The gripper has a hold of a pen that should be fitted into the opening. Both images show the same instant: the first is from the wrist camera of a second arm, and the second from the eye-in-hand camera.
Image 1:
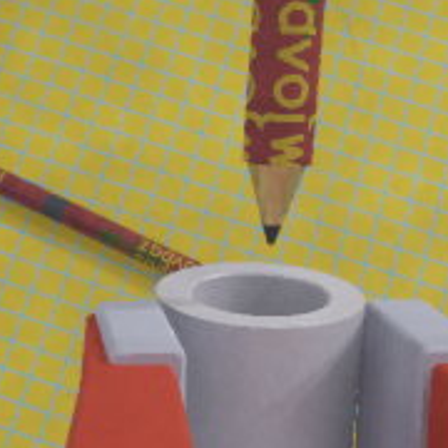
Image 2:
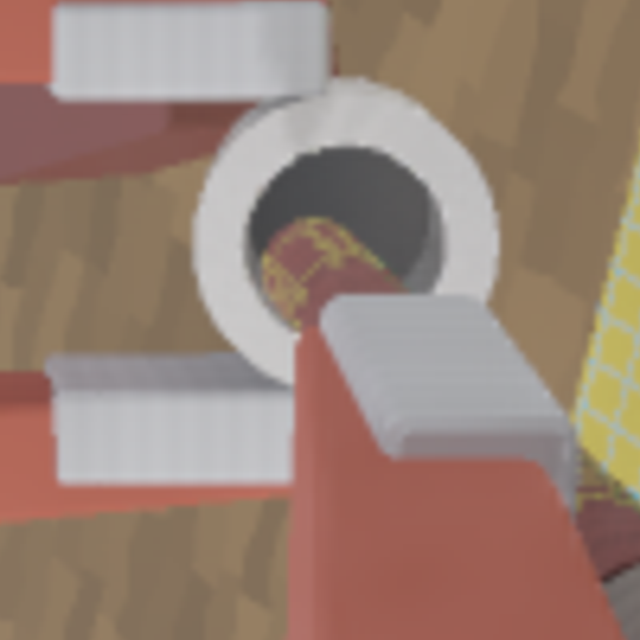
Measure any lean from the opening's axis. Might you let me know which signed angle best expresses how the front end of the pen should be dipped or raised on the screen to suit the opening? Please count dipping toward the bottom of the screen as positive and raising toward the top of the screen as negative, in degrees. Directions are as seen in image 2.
+2°

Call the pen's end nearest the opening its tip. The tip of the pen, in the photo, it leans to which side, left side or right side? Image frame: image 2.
left

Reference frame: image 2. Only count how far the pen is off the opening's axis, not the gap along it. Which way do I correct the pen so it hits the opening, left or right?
right

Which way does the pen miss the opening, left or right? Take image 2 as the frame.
left

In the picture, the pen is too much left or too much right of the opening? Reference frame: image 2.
Too much left
